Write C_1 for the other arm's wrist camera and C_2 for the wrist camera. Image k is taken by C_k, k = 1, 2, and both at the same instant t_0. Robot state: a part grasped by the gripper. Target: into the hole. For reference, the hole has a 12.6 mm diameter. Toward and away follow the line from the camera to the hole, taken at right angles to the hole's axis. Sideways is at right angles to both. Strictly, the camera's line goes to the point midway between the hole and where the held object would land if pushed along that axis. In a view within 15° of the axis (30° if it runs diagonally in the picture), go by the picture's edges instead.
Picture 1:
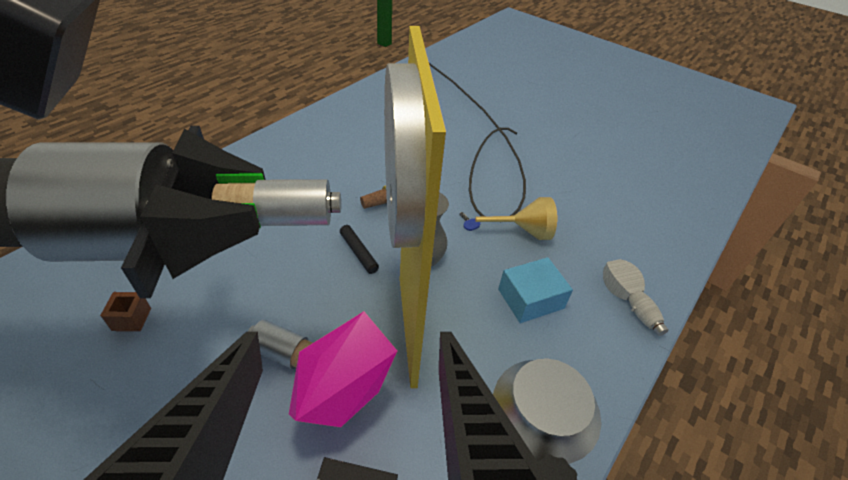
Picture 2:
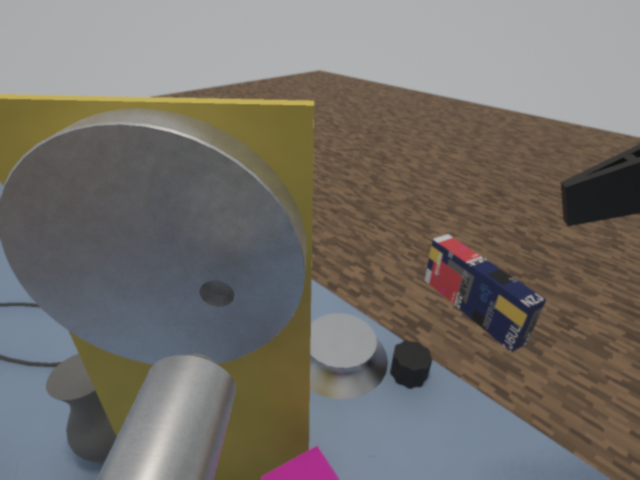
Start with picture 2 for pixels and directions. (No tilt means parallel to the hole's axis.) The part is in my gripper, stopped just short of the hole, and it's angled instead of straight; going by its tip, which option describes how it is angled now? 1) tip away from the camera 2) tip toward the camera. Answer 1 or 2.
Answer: 2
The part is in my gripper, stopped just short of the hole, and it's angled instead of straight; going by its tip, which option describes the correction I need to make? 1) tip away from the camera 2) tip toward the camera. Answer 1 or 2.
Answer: 1
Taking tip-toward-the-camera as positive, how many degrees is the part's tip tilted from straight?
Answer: 2 degrees
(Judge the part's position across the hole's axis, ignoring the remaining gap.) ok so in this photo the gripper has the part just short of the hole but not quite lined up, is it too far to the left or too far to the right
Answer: too far to the right
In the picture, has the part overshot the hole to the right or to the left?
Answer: It has overshot to the right.
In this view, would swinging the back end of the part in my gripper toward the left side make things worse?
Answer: Yes
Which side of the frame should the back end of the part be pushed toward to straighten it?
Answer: Right
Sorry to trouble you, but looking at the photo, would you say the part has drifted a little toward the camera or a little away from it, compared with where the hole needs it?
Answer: away
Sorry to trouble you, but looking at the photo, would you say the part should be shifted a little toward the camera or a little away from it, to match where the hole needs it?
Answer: toward
